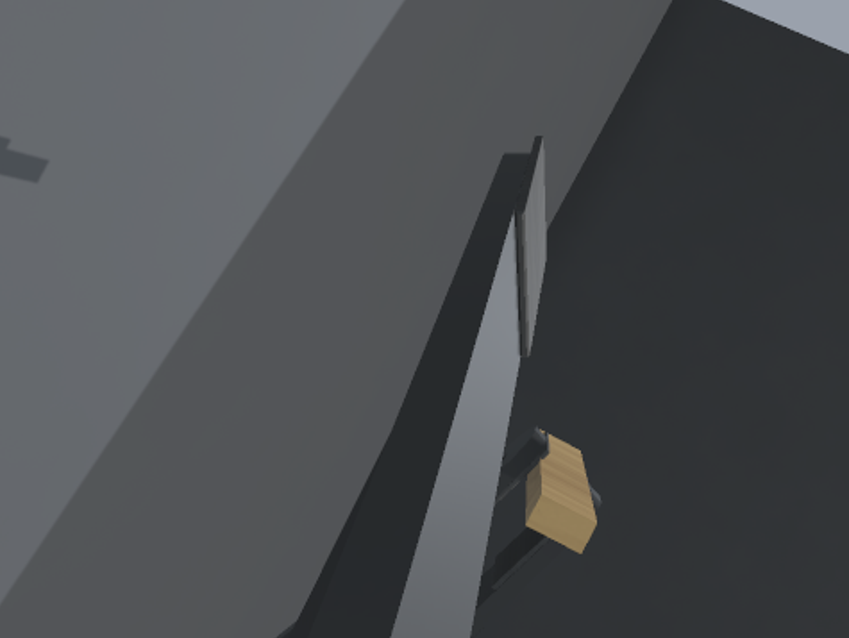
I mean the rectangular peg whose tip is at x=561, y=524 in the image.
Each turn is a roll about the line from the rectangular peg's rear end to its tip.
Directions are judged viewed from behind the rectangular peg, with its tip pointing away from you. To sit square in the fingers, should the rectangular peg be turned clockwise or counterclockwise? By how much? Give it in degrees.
Counterclockwise, 20 degrees
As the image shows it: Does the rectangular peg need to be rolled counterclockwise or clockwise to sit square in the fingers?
Clockwise
